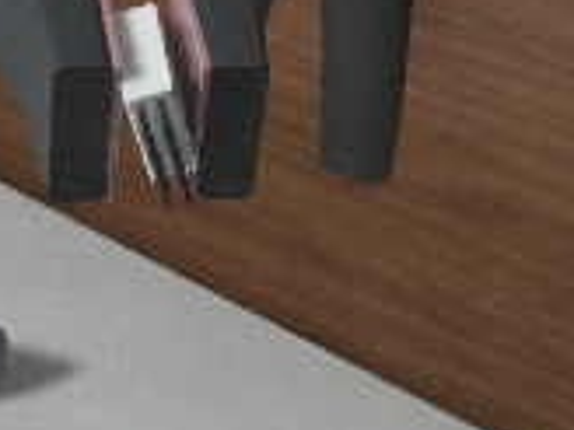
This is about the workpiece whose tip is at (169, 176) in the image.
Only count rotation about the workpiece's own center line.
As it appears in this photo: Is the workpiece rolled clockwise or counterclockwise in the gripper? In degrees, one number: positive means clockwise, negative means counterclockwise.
-19
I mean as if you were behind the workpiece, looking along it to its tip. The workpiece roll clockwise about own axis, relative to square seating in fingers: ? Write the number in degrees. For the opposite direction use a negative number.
+19
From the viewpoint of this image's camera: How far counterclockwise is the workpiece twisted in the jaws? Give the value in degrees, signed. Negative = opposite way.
+19
